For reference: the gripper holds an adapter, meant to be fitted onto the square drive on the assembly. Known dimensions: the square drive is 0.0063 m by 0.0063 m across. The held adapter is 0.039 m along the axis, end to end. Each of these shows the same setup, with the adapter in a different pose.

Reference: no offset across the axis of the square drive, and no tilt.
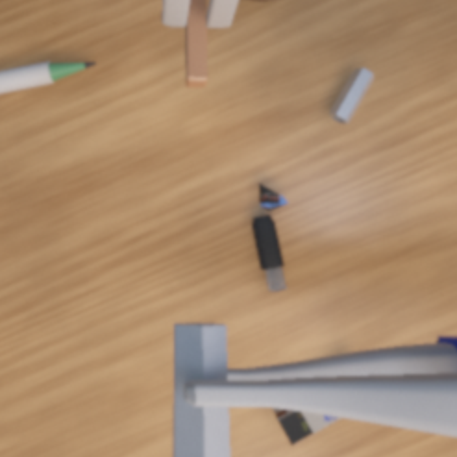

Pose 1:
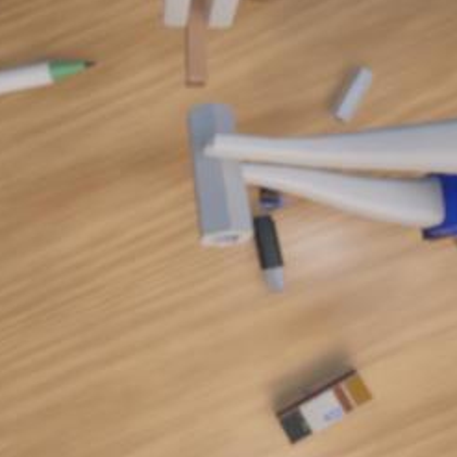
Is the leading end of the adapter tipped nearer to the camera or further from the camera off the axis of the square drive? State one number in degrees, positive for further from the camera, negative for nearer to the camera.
8

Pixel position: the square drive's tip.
[196, 84]

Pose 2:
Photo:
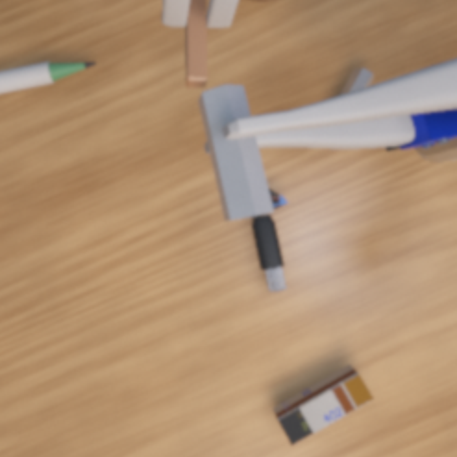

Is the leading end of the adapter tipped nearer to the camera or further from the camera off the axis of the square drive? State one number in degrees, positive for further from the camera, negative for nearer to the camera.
-9

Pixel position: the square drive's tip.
[196, 84]

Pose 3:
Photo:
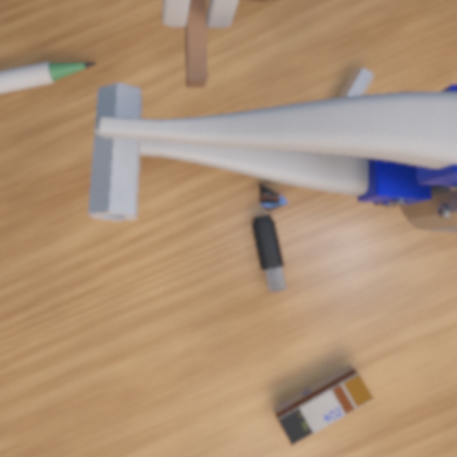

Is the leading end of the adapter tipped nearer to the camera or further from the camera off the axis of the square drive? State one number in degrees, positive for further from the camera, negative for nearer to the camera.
-1

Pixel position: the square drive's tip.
[196, 84]

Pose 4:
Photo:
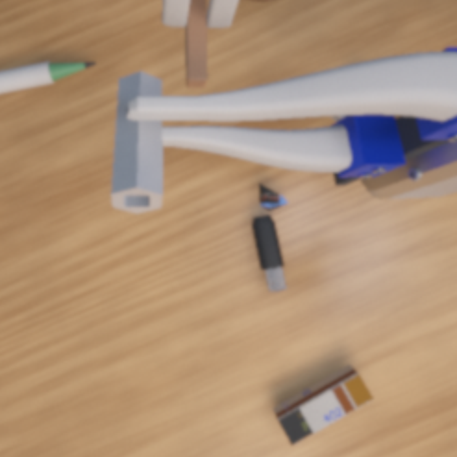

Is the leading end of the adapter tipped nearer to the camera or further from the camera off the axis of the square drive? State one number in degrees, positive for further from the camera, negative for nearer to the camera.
14

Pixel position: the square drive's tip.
[196, 84]

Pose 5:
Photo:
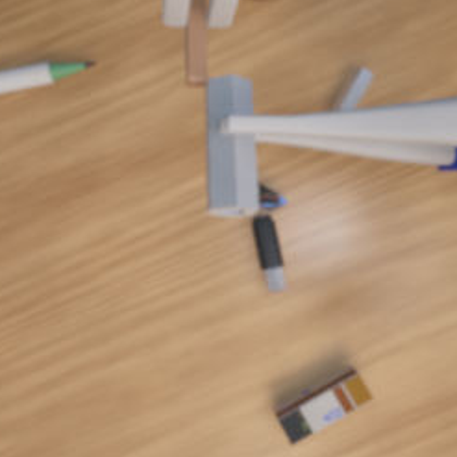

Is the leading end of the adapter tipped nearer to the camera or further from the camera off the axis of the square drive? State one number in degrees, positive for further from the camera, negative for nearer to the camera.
0

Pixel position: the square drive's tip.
[196, 84]

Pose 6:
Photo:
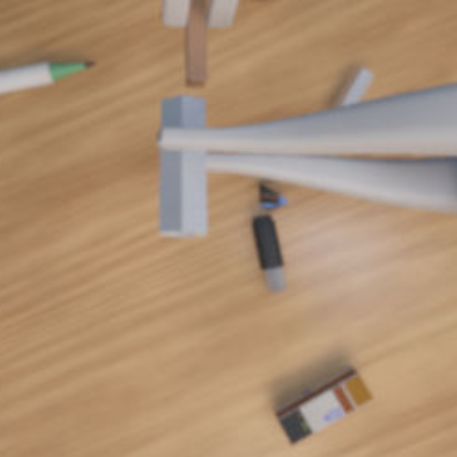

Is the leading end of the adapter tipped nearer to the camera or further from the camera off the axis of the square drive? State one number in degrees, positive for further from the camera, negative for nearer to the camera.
-1

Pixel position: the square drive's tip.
[196, 84]

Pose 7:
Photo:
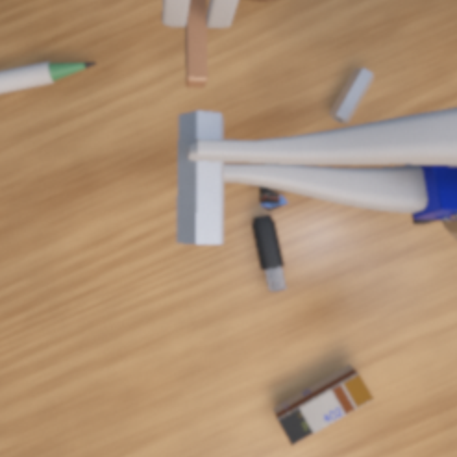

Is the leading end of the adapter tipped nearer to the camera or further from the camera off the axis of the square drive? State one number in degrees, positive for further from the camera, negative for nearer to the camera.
-8

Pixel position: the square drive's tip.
[196, 84]
